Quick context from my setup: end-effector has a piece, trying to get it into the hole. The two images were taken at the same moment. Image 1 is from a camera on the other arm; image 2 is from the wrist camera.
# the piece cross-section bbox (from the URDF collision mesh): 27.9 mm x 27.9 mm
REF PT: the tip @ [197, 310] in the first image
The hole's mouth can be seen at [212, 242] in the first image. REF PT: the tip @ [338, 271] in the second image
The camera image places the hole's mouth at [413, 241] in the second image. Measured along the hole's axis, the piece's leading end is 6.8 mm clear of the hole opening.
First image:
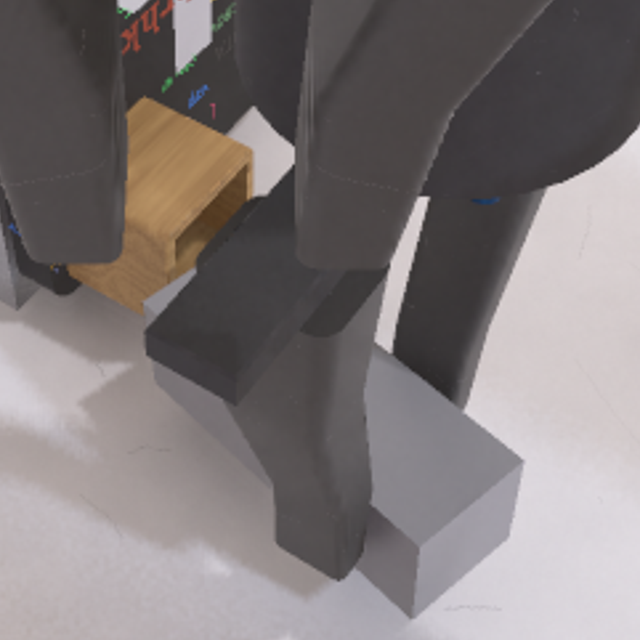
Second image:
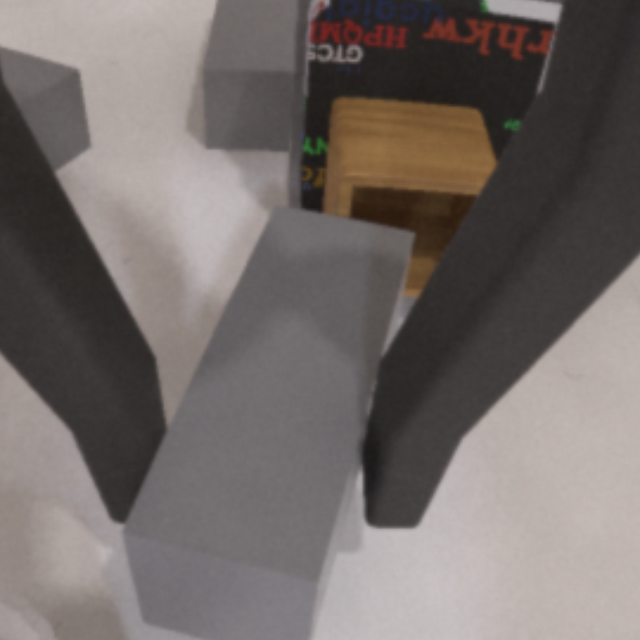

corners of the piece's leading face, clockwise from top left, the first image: [142, 302], [241, 235], [247, 318], [155, 382]
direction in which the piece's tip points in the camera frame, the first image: [-0.64, -0.57, 0.52]
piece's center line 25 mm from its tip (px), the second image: [310, 350]
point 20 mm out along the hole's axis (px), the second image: [423, 307]
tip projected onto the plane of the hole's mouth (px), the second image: [337, 250]
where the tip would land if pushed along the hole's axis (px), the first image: [172, 297]
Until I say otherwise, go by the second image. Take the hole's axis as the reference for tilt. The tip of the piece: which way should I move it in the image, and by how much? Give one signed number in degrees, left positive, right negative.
14°
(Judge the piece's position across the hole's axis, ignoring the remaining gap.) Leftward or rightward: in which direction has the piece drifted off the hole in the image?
Leftward
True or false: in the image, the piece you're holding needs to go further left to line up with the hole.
False
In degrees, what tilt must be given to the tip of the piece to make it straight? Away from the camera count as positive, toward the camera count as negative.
-7°
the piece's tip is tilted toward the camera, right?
no
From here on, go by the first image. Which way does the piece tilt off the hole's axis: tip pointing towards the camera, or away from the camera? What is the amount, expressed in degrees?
12° away
